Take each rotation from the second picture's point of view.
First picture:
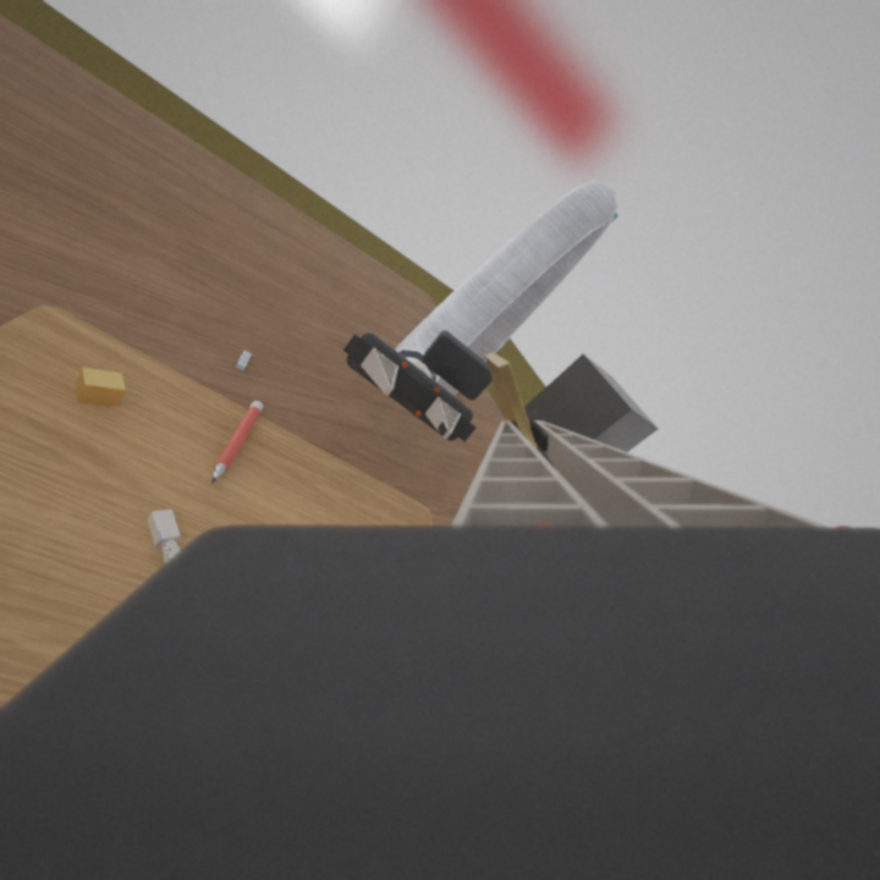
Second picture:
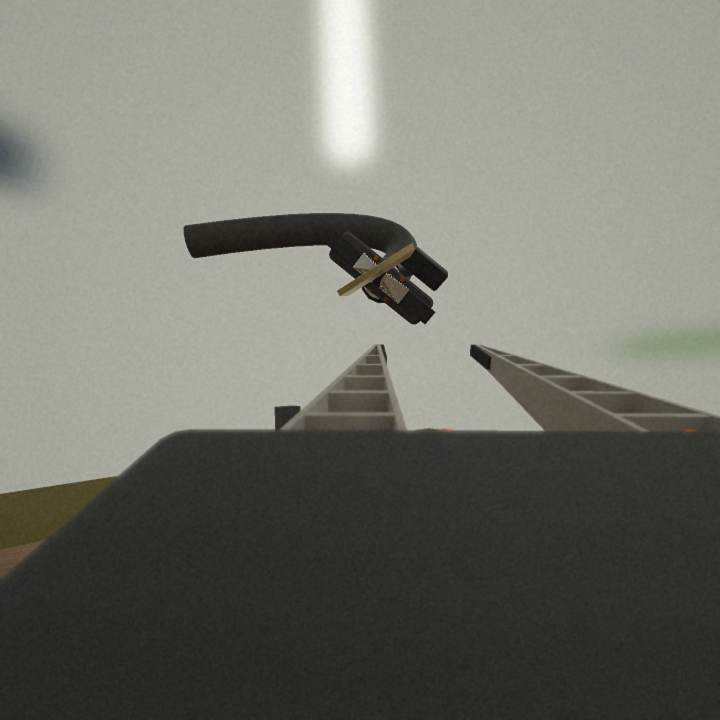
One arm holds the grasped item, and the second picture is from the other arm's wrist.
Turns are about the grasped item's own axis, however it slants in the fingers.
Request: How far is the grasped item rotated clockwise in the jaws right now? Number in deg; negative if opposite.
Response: 20

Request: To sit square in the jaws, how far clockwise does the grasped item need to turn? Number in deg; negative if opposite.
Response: -20
